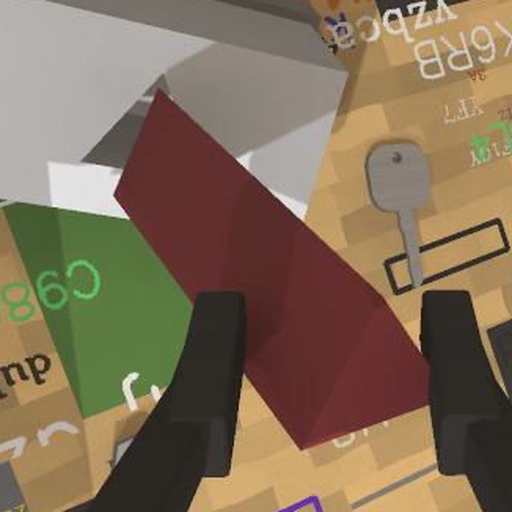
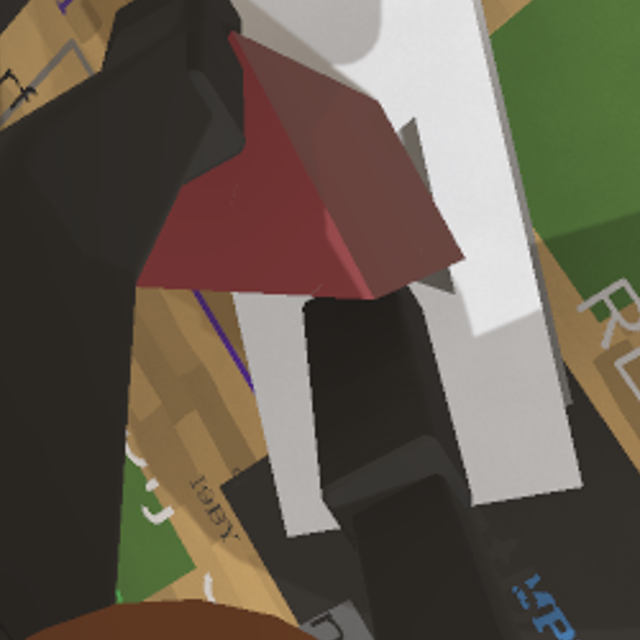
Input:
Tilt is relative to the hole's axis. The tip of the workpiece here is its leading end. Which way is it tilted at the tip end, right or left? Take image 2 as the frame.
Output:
right

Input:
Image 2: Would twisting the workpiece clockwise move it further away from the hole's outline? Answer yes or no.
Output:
No

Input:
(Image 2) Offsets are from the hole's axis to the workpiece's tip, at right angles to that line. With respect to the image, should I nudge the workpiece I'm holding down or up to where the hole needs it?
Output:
down

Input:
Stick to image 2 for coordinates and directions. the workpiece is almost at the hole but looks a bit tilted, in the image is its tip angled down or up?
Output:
its tip is angled down.

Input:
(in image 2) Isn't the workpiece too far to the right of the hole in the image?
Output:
No

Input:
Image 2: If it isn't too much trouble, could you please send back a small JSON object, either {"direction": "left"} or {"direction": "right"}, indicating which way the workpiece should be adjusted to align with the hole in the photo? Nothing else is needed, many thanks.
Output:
{"direction": "right"}

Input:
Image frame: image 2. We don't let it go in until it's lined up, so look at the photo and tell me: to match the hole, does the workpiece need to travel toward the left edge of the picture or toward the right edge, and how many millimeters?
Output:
Toward the right edge, 0.9 mm
